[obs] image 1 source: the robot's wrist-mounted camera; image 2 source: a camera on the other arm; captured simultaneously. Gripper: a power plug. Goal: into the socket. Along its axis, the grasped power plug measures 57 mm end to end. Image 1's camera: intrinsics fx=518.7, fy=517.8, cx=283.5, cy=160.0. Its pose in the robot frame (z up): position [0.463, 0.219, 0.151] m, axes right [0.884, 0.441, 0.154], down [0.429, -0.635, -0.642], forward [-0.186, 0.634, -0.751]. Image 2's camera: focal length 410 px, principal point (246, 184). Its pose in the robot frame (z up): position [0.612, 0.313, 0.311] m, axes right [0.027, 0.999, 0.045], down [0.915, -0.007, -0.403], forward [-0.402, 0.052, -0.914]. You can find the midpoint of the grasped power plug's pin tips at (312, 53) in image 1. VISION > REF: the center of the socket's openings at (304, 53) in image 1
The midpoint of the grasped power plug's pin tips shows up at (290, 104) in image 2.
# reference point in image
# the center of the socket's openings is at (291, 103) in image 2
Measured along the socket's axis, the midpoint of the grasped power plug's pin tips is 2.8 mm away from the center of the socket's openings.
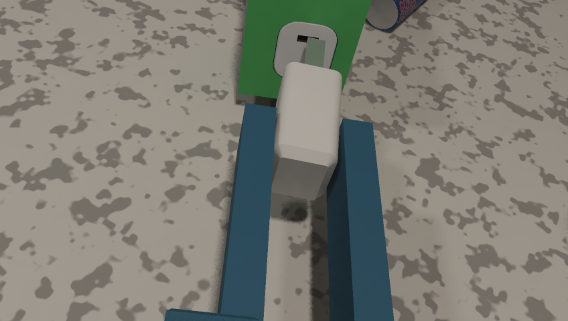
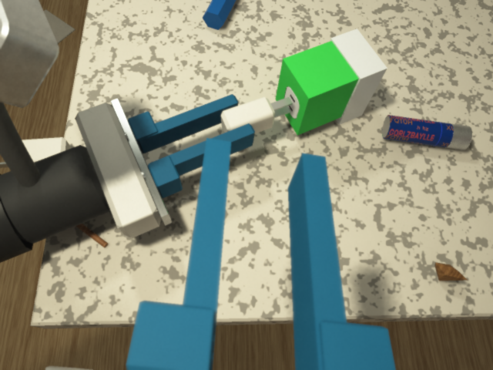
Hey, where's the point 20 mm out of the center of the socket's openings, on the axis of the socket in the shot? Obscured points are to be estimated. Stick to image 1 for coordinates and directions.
(304, 90)

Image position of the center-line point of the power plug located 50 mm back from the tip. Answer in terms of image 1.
(300, 161)

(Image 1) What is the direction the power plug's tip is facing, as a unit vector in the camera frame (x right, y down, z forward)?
[0.11, -0.77, 0.62]

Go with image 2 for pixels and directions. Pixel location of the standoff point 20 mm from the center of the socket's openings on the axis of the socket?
(269, 111)

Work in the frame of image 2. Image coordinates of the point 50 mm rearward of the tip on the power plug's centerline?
(232, 124)

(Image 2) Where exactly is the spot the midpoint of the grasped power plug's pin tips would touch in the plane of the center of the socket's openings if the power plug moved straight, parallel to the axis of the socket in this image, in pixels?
(293, 103)

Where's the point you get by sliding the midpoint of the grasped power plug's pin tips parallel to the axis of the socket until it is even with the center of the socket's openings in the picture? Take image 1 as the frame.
(312, 48)

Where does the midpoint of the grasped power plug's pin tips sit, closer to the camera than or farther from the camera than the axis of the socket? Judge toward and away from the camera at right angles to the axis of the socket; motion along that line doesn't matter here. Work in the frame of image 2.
Closer

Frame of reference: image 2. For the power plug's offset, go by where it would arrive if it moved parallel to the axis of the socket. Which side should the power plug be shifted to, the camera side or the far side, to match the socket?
The far side, 3.5 mm.

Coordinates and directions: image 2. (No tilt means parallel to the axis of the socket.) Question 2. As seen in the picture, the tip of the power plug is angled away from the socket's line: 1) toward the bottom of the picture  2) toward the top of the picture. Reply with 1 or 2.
1

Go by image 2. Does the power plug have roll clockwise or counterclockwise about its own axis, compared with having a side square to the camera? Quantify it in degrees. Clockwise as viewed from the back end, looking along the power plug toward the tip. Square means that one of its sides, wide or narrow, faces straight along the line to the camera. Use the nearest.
Counterclockwise, 28 deg

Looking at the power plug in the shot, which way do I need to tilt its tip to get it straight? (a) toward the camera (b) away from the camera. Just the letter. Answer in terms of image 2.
b

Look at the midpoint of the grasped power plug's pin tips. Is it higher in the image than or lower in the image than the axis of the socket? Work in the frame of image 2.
Lower

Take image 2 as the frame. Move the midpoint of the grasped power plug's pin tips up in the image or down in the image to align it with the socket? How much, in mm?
Up, 0.8 mm
